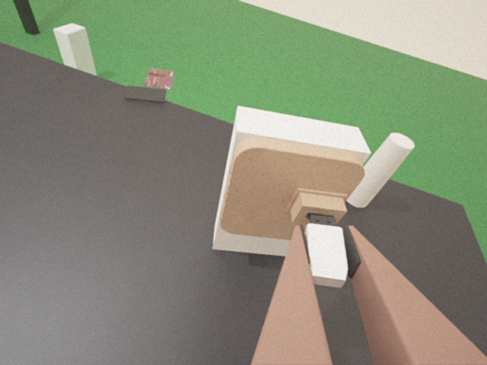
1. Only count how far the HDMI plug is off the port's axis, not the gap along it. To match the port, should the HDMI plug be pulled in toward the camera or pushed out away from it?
Pushed out
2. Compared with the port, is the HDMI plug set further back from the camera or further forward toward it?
Further forward
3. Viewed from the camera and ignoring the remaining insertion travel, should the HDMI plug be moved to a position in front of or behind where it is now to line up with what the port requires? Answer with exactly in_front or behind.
behind
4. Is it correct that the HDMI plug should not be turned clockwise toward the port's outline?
No
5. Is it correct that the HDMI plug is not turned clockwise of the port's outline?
Yes
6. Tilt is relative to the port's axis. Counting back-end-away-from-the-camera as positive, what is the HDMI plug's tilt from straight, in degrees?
-7 degrees
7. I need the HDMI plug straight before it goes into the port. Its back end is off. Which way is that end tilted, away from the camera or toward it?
Toward the camera.
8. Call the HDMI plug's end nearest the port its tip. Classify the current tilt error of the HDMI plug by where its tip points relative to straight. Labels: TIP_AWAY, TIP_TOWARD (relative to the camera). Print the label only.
TIP_AWAY
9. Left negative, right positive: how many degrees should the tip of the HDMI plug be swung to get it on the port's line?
-7°
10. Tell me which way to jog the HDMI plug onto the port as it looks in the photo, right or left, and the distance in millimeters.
Left, 2 millimeters
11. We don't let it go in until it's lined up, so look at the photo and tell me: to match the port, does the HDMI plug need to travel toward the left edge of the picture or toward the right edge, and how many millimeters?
Toward the left edge, 2 mm
